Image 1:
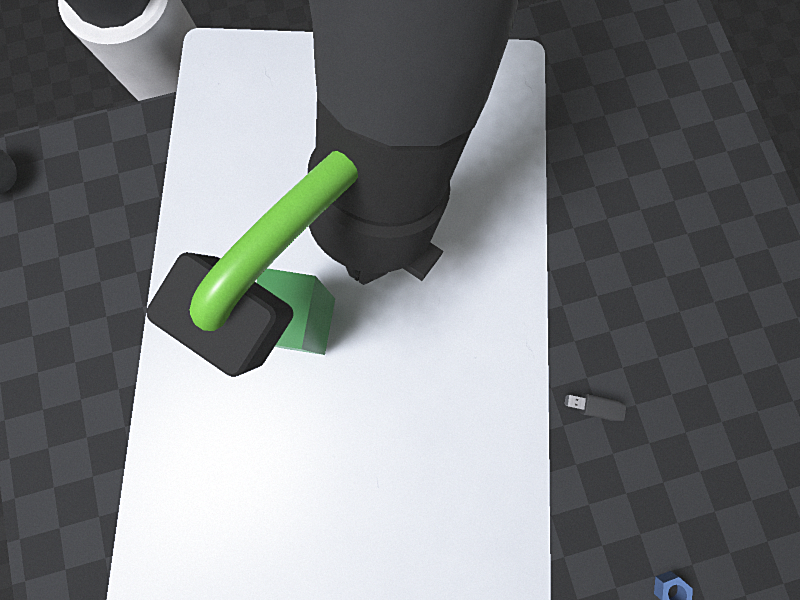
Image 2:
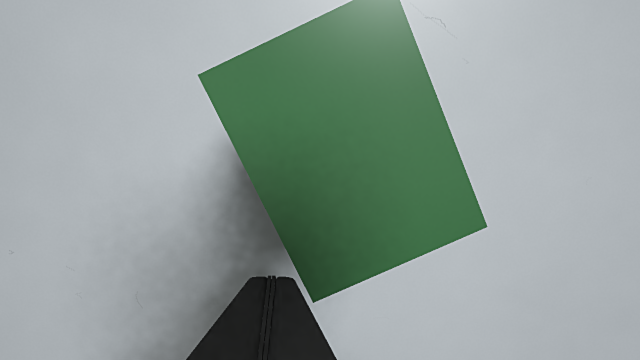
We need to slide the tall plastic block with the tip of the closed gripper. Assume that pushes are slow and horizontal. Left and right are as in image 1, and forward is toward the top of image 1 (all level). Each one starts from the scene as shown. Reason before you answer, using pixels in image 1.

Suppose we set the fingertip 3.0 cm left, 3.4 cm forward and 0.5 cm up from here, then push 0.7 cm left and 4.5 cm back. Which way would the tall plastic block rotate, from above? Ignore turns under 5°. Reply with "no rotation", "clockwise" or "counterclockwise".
Center of mass: (296, 316)
Path: (314, 228) to (301, 291)
The line of the push goes through the center of mass.
That leaves almost no lever to turn it.
Answer: no rotation

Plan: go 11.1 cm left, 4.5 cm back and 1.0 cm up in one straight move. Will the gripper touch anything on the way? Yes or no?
Path of the gripper's tip: (358, 277) to (185, 341)
Height above the table: 3.3 cm to 4.3 cm
After 2.1 cm, a finger hits the tall plastic block at (327, 290).
Answer: Yes

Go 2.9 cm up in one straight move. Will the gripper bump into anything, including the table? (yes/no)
Path of the gripper's tip: (358, 277) to (353, 268)
Height above the table: 3.3 cm to 6.1 cm
Nothing is in the way.
Answer: no
